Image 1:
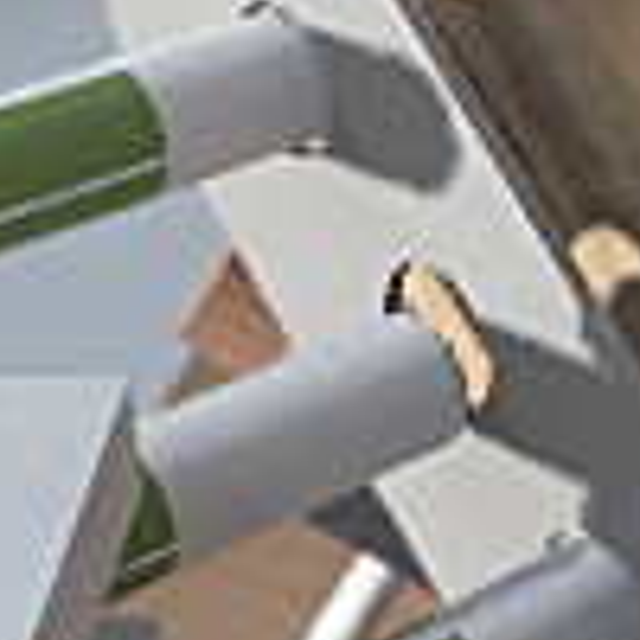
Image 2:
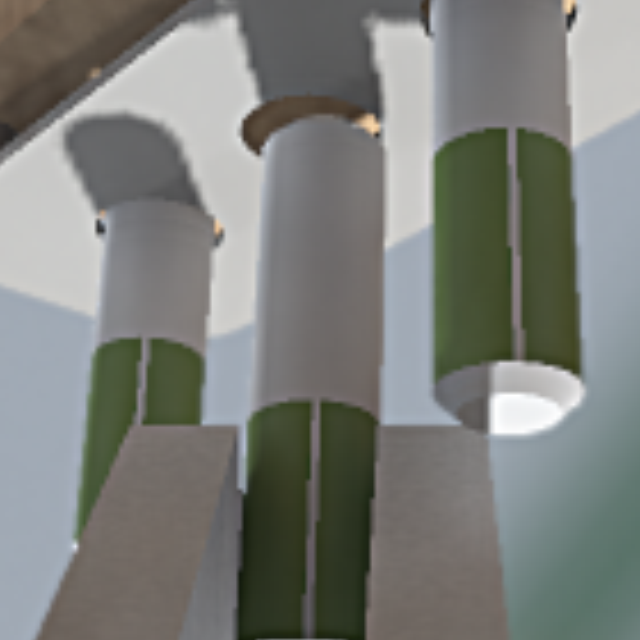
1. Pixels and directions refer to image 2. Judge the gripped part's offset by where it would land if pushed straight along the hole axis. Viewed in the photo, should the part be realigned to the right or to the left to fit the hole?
Left

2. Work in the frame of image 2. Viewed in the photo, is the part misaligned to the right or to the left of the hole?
Right

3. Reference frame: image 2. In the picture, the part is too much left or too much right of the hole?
Too much right

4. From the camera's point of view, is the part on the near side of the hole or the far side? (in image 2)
The near side.

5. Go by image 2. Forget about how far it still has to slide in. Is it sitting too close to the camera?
Yes

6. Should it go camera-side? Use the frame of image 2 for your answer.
No.
